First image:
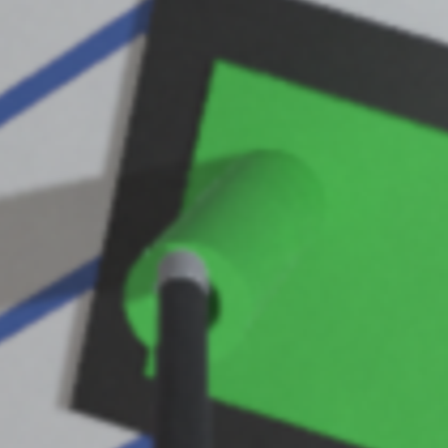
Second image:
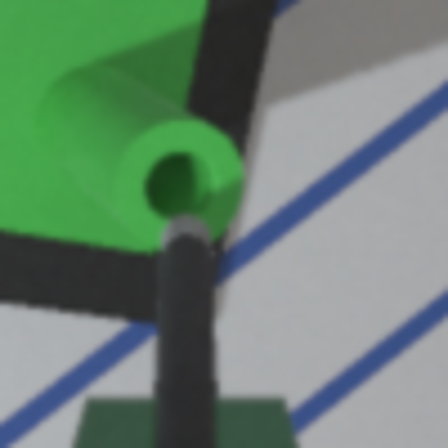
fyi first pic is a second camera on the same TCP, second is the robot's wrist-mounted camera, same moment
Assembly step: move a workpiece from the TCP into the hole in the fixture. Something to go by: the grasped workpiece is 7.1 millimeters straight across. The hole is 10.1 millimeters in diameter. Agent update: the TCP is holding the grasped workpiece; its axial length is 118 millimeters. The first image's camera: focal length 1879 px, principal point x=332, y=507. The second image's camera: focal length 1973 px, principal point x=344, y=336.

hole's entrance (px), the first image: x=186, y=304
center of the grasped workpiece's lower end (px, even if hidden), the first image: x=181, y=270
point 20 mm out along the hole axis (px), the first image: x=147, y=351
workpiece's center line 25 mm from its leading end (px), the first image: x=181, y=333
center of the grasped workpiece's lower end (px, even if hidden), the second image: x=186, y=238
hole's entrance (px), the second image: x=180, y=186
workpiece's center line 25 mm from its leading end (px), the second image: x=186, y=282
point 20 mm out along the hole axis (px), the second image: x=221, y=217
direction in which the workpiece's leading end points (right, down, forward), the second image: [-0.08, -0.28, 0.96]
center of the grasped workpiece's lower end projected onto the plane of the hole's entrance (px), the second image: x=178, y=231
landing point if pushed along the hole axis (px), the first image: x=189, y=261
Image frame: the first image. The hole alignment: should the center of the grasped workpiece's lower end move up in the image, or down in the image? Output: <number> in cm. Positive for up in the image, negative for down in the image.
-0.66
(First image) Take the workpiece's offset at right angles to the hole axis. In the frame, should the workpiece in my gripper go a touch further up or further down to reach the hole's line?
down
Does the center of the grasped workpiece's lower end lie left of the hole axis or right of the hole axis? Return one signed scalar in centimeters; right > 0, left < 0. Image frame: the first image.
+0.06
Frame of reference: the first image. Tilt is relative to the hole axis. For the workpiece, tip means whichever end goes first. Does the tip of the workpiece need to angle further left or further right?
Further right
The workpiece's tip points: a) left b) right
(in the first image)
a
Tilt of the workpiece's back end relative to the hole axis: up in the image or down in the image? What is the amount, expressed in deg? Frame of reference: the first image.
1.0° down
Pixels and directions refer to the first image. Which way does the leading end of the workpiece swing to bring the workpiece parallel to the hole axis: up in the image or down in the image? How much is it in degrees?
1.0° down
